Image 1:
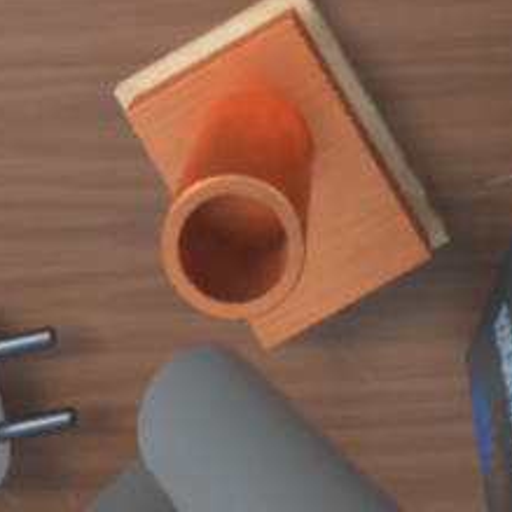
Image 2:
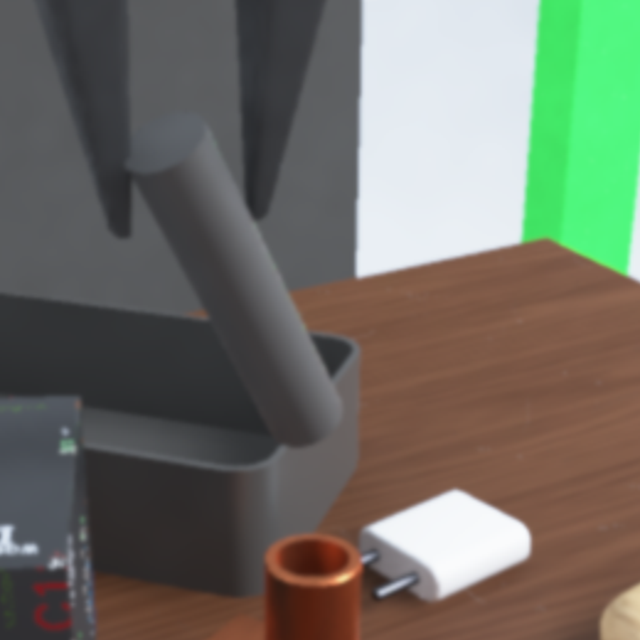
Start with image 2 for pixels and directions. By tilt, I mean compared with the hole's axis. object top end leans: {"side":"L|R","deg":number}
{"side":"L","deg":20}
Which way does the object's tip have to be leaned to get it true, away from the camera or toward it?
Toward
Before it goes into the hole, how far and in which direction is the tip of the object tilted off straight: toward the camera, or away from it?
21° away from the camera
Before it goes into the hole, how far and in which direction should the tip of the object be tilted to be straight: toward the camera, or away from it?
21° toward the camera
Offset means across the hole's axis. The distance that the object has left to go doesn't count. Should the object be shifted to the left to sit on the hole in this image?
No
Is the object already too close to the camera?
No
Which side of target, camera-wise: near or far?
Far.
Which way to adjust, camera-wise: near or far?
Near.
